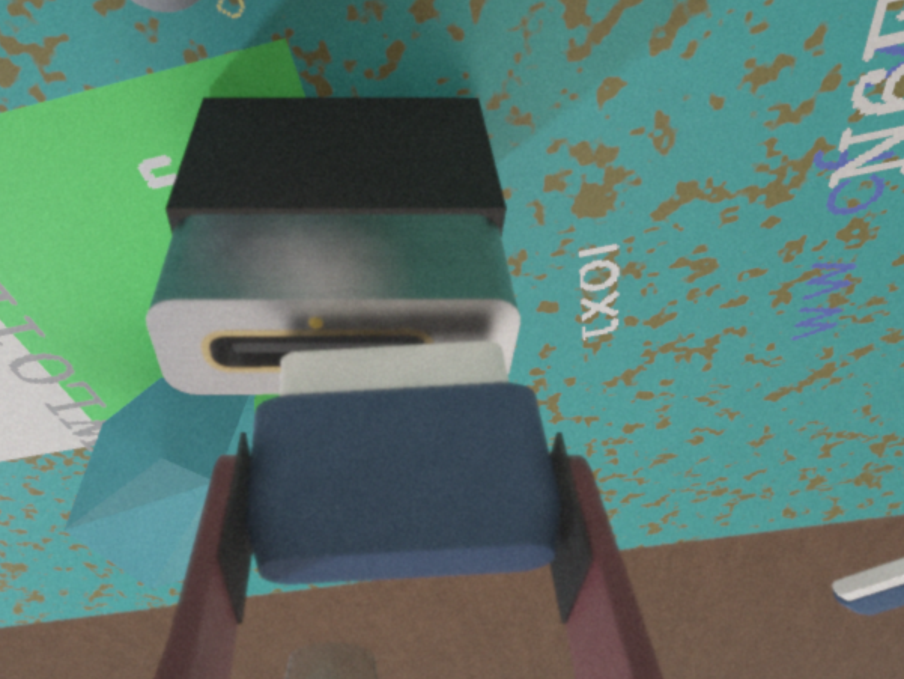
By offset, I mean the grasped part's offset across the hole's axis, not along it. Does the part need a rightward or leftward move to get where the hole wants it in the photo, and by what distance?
Leftward, 11.0 mm
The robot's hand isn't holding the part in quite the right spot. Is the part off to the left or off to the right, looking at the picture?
It's off to the right.
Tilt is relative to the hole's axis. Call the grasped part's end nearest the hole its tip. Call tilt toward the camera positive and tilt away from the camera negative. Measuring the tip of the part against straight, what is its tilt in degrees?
+4°
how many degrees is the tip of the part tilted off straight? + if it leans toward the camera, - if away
+4°
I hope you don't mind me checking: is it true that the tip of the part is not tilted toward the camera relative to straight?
No
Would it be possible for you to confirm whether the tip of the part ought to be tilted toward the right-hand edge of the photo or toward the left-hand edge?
It ought to be tilted toward the right-hand edge.
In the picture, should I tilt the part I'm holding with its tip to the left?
No
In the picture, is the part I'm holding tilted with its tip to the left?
Yes
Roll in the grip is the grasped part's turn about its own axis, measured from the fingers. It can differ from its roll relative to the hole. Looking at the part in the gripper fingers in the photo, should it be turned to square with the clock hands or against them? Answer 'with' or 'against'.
with
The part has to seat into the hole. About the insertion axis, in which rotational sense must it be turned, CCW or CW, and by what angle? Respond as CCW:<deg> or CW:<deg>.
CW:3
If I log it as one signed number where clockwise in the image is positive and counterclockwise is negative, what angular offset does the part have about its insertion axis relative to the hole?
-3°
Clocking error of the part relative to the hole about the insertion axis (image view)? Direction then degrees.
CCW 3 deg
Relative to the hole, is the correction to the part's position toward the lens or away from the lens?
Away from the lens
